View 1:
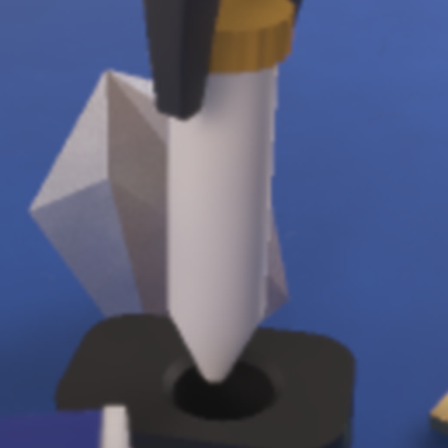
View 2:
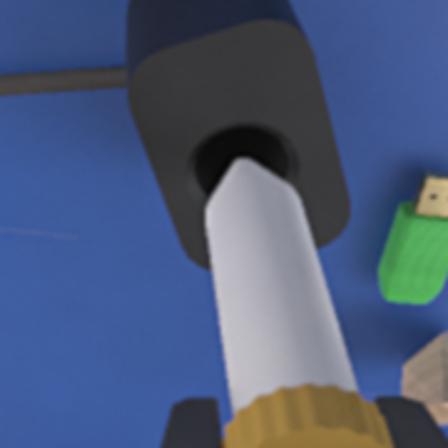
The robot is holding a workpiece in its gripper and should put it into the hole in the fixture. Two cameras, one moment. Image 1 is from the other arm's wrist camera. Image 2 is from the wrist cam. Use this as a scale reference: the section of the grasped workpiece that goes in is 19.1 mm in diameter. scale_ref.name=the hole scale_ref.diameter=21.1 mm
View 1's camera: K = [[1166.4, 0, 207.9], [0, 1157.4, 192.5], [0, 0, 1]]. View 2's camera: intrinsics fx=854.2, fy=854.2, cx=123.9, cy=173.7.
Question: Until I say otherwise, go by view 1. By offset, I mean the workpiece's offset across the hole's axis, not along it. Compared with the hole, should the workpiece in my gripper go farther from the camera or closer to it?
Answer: It should go closer to the camera.

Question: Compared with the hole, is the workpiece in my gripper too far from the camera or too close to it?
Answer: It's too far from the camera.

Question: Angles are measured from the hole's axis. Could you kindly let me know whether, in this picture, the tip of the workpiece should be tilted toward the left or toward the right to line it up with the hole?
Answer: The tip should be tilted toward the right.

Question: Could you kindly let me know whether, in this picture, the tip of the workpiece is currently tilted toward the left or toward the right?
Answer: The tip is tilted toward the left.

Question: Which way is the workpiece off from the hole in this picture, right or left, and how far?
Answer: Left, 2 mm
